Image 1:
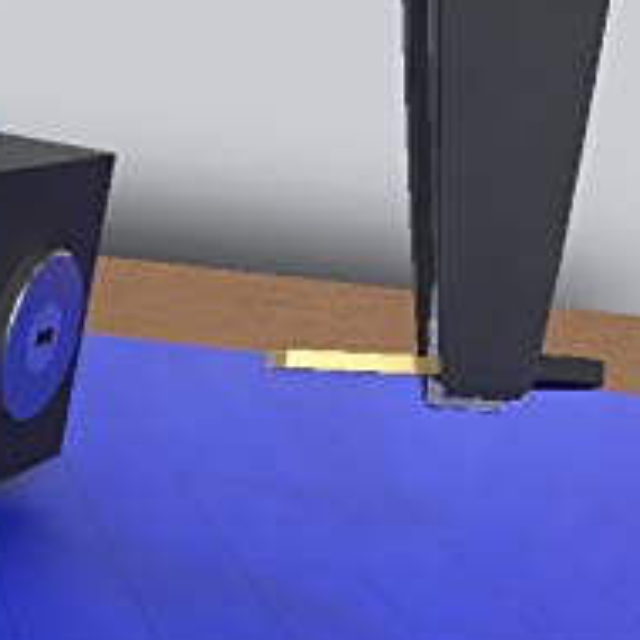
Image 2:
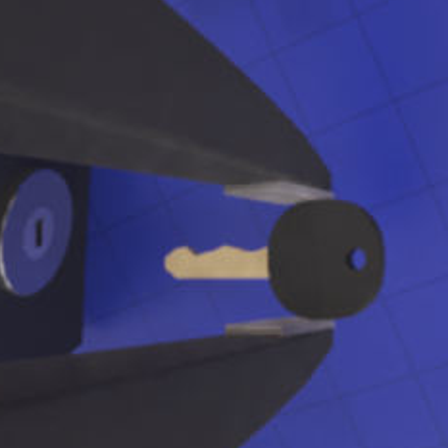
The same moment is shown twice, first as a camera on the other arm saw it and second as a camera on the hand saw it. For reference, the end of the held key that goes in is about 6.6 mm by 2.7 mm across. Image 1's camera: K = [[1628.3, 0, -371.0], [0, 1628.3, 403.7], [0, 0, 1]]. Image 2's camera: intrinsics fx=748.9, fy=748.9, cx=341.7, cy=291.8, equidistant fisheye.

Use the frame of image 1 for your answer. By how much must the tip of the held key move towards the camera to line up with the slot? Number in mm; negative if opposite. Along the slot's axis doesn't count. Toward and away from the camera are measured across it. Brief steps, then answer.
Image 1: tip at [267, 359], slot at [44, 337]
Image 2: tip at [168, 262], slot at [39, 233]
Let g be the gap along the axis, d the offset away from image 1's camera, and s the offset downward in image 1
s ≈ -5.7 mm
In image 1 it looks 35.1 mm out along the axis: 0.93 g + 0.38 d = 35.1
In image 2 it looks -0.8 mm across the axis (down is positive): -0.99 d - 0.17 s = -0.8
Solving: g = 37.0 mm, d = 1.8 mm
Answer: 1.8
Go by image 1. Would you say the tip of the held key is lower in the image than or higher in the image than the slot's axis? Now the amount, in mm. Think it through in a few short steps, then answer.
Tip at [267, 359], slot at [44, 337]
Gap along the axis ≈ 37.2 mm
Pushed straight in, it lands at [56, 307]
Its miss has a component of 32.3 px toward the top of the picture
Scale that way ≈ 5.7 px/mm
Offset = 32.3 / 5.7 = 5.7 mm
Answer: higher, 5.7 mm
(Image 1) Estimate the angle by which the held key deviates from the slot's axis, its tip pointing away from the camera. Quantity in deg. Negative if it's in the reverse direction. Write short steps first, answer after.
If it were straight, the held key would be seen about 75° from end-on
It's seen about 90° from end-on
Its back end leans 90 - 75 = 15° further from the camera, so its tip points nearer to the camera
Answer: -15
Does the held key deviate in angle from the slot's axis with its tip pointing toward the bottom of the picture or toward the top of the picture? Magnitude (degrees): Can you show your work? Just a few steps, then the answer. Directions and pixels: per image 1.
Tip at [267, 359]
30 mm back along its center line: [472, 369]
If it were straight, that would be at [463, 407]
The difference has a component of 39.7 px toward the top of the picture
At about 6.52 px/mm, that's 39.7 / 6.52 = 6.1 mm
Its back end leans asin(6.1 / 30) = 12° that way, so its tip points toward the bottom of the picture
Answer: down, 12°
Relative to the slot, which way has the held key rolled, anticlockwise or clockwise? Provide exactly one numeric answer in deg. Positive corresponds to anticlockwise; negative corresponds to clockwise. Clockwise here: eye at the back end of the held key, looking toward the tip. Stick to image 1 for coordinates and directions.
-17
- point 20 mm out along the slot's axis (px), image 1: [153, 365]
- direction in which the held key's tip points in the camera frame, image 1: [-0.93, -0.07, 0.36]
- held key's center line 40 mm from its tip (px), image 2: [343, 259]
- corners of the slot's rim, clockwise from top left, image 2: [35, 221], [42, 218], [42, 245], [35, 248]
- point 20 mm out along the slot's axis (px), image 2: [110, 251]
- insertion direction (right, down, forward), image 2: [-0.96, -0.24, 0.15]
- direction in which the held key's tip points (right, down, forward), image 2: [-0.93, 0.00, 0.38]
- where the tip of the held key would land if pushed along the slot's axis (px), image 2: [27, 226]
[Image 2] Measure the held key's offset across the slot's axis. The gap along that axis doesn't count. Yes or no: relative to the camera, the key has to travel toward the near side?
No
